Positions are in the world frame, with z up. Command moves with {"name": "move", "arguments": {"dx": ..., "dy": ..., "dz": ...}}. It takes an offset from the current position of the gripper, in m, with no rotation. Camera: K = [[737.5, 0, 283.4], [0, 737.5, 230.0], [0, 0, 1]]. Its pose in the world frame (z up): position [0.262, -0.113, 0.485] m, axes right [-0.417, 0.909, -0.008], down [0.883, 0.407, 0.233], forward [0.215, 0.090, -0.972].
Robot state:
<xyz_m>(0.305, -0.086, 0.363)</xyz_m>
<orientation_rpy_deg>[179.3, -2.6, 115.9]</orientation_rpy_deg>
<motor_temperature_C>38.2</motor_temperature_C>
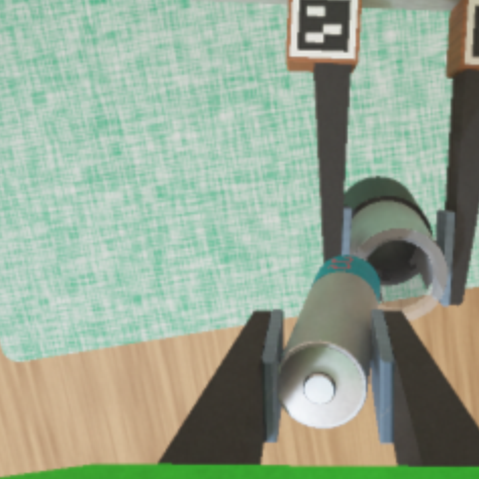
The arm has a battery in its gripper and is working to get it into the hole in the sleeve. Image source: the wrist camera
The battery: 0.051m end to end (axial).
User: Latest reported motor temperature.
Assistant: 38.2 C
